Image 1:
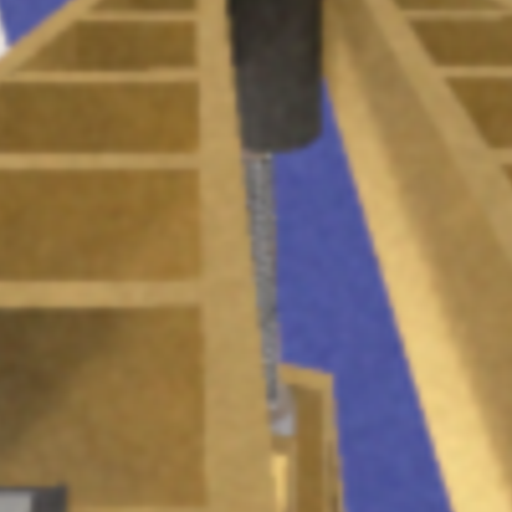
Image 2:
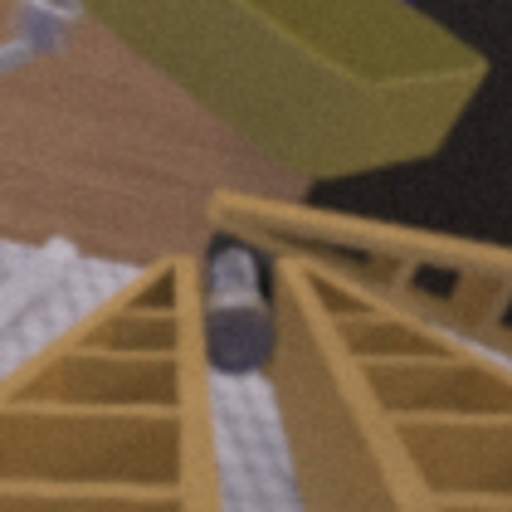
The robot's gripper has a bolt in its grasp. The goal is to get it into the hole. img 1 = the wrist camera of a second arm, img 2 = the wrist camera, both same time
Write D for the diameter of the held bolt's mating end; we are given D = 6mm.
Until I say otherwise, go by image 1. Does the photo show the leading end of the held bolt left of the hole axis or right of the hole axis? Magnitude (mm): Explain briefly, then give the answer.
Tip at (246, 149), hole at (270, 133)
Gap along the axis ≈ 3.5 mm
Pushed straight in, it lands at (246, 119)
Its miss has a component of 23.7 px left
Scale that way ≈ 9.41 px/mm
Offset = 23.7 / 9.41 = 2.5 mm
So: 2.5 mm left

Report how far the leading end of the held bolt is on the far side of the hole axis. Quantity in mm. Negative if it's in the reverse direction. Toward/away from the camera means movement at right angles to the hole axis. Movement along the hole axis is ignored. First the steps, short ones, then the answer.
Image 1: tip at (246, 149), hole at (270, 133)
Image 2: tip at (233, 271), hole at (247, 291)
Let g be the gap along the axis, d the offset away from image 1's camera, and s the offset to the right in image 1
s ≈ -2.5 mm
In image 1 it looks 1.8 mm out along the axis: 0.91 g - 0.41 d = 1.8
In image 2 it looks -1.3 mm across the axis (right is positive): -0.81 d - 0.58 s = -1.3
Solving: g = 3.5 mm, d = 3.4 mm
So: 3.4
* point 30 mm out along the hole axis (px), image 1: (270, 384)
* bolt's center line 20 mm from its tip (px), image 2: (234, 305)
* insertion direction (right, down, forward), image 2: [0.06, -0.17, 0.98]
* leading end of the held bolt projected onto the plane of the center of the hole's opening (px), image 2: (232, 266)
